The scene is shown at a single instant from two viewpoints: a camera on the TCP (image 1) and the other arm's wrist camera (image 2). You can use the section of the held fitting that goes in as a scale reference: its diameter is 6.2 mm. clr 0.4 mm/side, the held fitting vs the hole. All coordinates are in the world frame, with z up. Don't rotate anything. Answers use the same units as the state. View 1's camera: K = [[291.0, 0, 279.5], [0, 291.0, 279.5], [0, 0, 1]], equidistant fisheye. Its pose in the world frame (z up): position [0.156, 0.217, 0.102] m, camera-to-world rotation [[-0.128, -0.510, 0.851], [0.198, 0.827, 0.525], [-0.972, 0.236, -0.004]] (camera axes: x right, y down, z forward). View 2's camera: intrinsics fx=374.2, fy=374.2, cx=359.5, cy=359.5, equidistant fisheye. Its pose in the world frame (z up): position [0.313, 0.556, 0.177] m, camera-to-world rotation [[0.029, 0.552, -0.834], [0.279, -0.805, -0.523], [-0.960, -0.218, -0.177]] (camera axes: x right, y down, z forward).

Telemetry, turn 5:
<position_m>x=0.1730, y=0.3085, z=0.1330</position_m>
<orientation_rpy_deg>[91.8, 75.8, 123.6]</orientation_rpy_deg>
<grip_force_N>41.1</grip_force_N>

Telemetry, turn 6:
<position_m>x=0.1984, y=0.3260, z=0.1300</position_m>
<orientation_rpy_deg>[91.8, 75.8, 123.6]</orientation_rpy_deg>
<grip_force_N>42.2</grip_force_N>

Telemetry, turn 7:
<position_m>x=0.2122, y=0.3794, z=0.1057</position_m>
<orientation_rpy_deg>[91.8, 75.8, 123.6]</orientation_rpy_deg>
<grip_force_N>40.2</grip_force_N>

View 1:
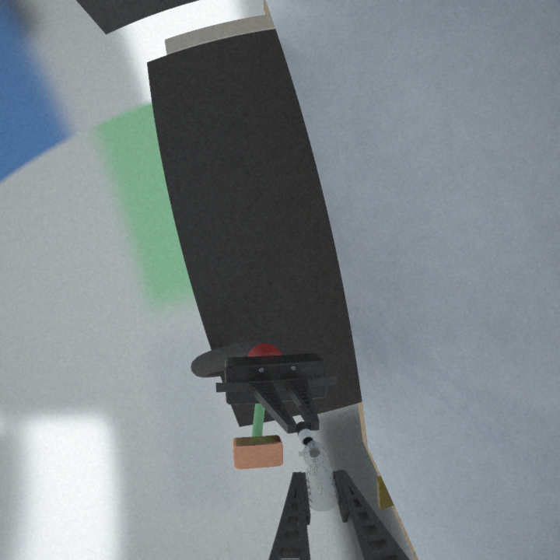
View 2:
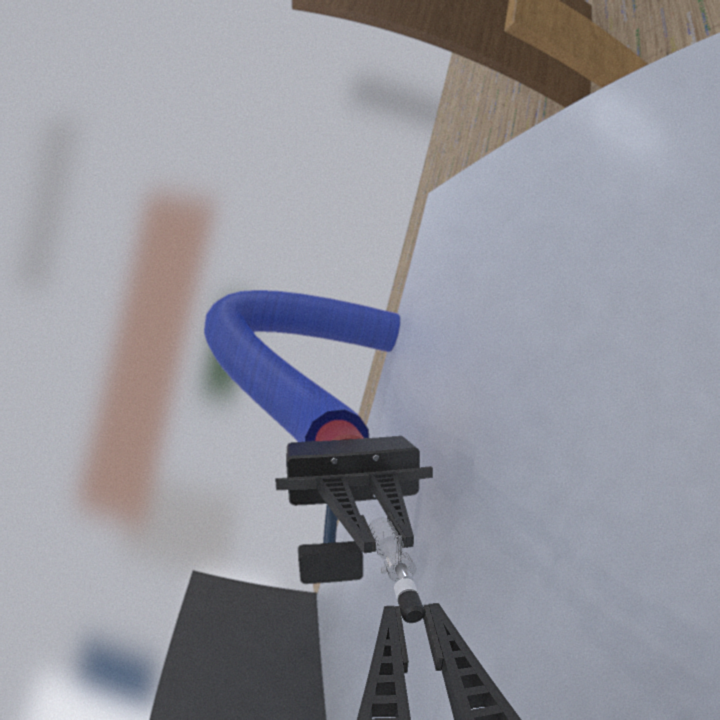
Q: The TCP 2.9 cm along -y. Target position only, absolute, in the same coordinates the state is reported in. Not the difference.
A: x=0.2122, y=0.3504, z=0.1057

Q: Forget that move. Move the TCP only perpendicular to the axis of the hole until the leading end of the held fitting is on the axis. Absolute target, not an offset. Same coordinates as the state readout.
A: x=0.2123, y=0.3788, z=0.1079

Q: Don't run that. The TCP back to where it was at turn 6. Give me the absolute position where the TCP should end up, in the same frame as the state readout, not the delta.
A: x=0.1984, y=0.3260, z=0.1300
